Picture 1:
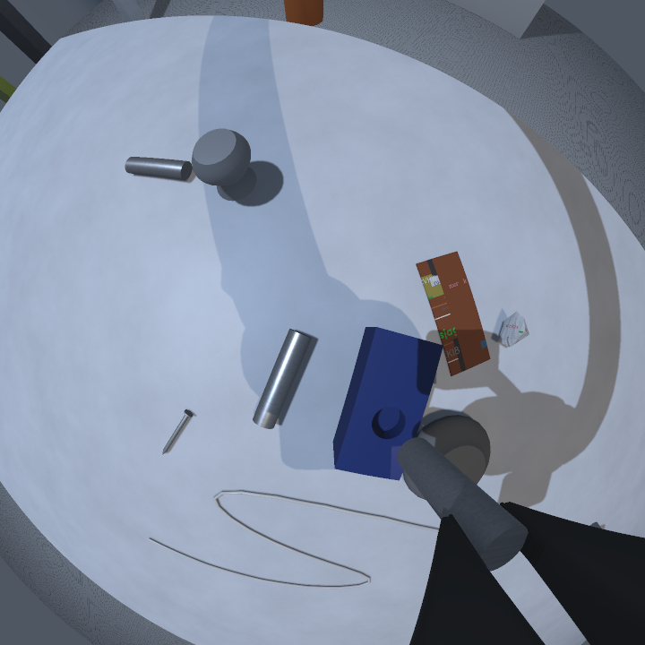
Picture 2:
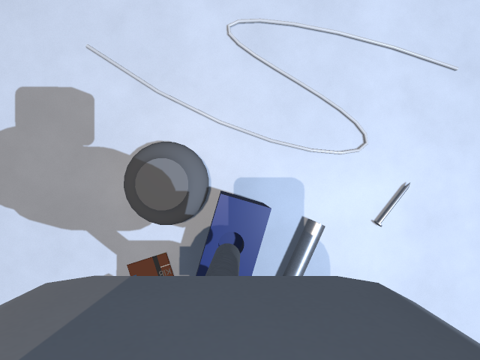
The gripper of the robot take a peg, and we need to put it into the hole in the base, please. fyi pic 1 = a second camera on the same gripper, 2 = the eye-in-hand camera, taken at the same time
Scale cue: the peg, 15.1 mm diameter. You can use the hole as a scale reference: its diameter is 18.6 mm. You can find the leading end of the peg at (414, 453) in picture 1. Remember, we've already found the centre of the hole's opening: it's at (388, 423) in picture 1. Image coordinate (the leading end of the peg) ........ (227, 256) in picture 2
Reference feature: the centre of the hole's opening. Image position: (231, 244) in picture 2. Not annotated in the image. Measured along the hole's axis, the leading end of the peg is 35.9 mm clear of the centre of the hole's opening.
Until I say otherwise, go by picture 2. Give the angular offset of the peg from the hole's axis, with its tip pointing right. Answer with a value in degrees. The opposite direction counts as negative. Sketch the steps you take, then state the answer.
Tip at (227, 256)
30 mm back along its center line: (223, 272)
If it were straight, that would be at (228, 273)
The difference has a component of 5.5 px left
At about 2.06 px/mm, that's 5.5 / 2.06 = 2.7 mm
Its back end leans asin(2.7 / 30) = 5° that way, so its tip points right
So: 5
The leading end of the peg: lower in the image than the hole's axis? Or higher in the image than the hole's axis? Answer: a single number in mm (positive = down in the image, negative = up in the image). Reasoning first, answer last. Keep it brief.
Tip at (227, 256), hole at (231, 244)
Gap along the axis ≈ 35.9 mm
Pushed straight in, it lands at (226, 241)
Its miss has a component of 3.0 px up in the image
Scale that way ≈ 1.38 px/mm
Offset = 3.0 / 1.38 = 2.2 mm
So: -2.2
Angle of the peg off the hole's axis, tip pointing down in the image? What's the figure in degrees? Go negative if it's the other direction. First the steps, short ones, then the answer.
Tip at (227, 256)
30 mm back along its center line: (223, 272)
If it were straight, that would be at (228, 273)
The difference has a component of 1.1 px up in the image
At about 2.04 px/mm, that's 1.1 / 2.04 = 0.5 mm
Its back end leans asin(0.5 / 30) = 1° that way, so its tip points down in the image
So: 1
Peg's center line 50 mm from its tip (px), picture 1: (477, 521)
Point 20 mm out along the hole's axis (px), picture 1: (397, 436)
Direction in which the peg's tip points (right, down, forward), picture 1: [-0.09, 0.00, 1.00]
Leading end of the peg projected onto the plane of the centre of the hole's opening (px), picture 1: (395, 426)
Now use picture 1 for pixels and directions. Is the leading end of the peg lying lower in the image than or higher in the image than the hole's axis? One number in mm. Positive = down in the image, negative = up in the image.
2.1
